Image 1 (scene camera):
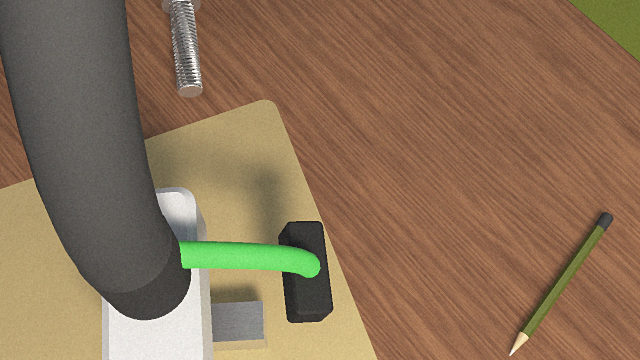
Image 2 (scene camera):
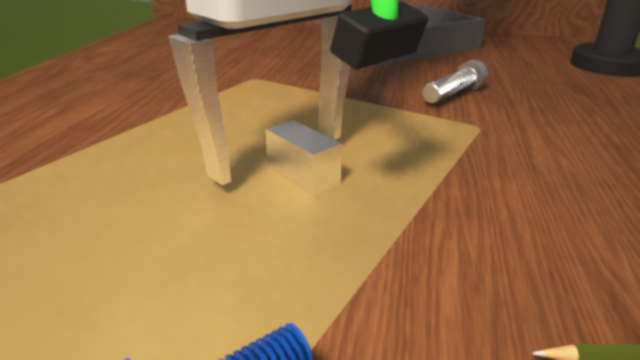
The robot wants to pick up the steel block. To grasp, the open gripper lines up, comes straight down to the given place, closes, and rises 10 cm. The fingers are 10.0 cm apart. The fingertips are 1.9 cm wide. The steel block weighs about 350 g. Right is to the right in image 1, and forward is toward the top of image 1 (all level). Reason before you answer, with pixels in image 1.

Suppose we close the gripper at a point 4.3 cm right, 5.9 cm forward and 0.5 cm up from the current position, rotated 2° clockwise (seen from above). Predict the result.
Open fingertips: [254, 187] and [259, 322]
Their height above the table: 1.5 cm
Way in: a finger hits the steel block at [243, 318].
Answer: A finger hits the steel block on the way in.
